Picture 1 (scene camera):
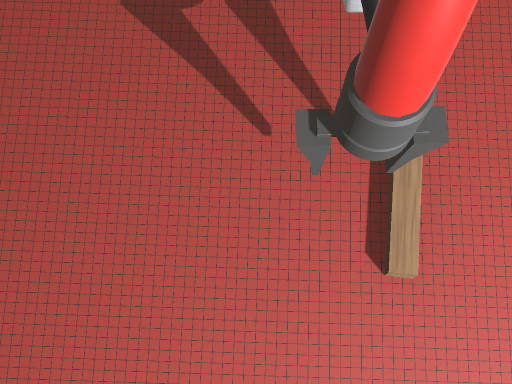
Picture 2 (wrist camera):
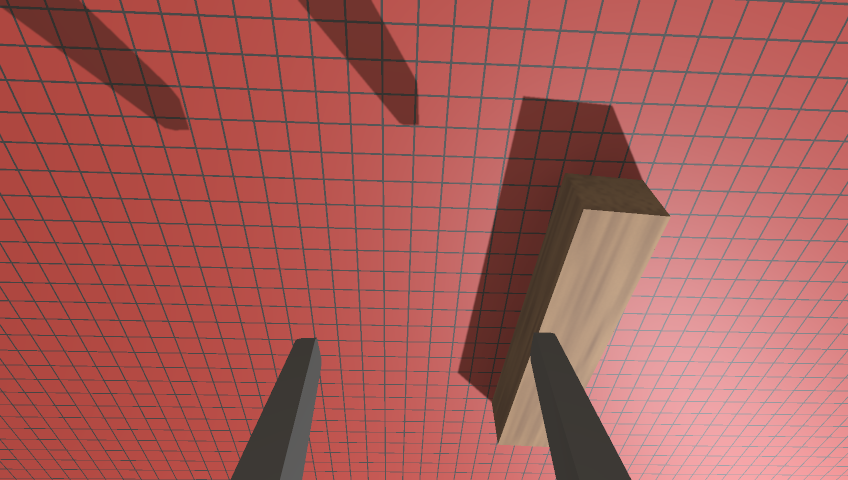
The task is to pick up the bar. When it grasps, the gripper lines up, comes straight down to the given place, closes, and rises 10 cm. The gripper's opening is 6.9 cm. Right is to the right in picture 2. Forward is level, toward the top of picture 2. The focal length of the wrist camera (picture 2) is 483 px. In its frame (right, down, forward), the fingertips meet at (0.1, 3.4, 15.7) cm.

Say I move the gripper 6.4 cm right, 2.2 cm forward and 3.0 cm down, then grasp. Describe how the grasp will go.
It's held firmly, and lifts cleanly.

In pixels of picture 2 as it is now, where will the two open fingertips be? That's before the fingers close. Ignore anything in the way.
(507, 238) and (705, 233)

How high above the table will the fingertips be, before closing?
2.0 cm

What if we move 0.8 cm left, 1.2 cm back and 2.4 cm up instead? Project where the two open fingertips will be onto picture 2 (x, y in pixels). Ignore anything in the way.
(285, 438) and (516, 433)

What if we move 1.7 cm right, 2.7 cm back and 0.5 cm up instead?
(376, 410) and (572, 405)

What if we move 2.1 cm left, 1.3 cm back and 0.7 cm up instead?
(257, 391) and (468, 386)

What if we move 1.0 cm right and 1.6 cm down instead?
(354, 312) and (550, 307)
